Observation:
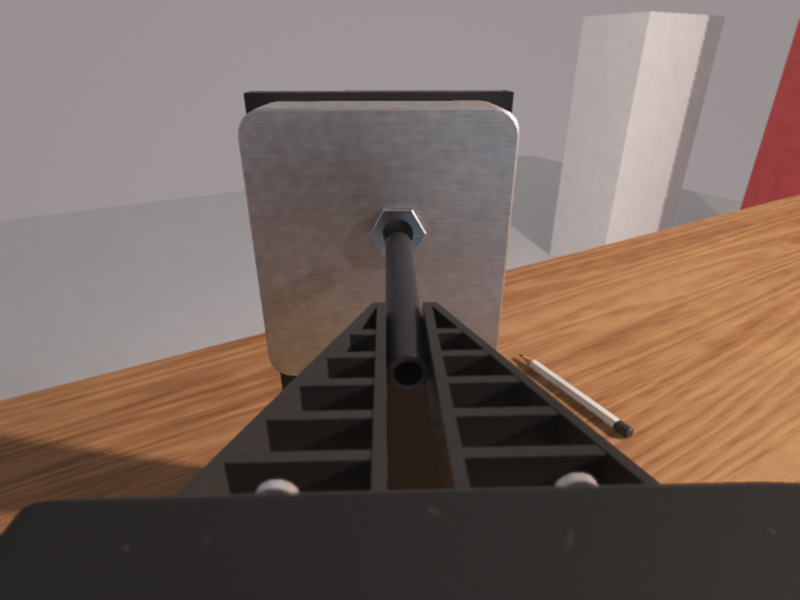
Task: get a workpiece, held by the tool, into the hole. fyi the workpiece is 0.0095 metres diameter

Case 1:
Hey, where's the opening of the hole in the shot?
(397, 234)
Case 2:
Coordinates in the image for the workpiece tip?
(398, 244)
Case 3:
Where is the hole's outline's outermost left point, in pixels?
(382, 235)
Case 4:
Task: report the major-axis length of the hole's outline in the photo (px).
31 px
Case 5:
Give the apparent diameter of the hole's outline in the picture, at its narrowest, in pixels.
29 px
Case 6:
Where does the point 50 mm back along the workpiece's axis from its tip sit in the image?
(403, 307)
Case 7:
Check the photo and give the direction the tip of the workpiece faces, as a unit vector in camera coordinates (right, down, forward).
[-0.03, -0.44, 0.90]
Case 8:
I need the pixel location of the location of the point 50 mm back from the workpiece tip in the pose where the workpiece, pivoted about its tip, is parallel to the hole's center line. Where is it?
(403, 307)
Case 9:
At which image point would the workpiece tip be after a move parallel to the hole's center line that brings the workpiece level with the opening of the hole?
(398, 241)
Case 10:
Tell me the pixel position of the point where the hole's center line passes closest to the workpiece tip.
(398, 237)
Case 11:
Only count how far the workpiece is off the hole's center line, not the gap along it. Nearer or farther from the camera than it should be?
farther
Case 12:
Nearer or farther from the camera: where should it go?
nearer
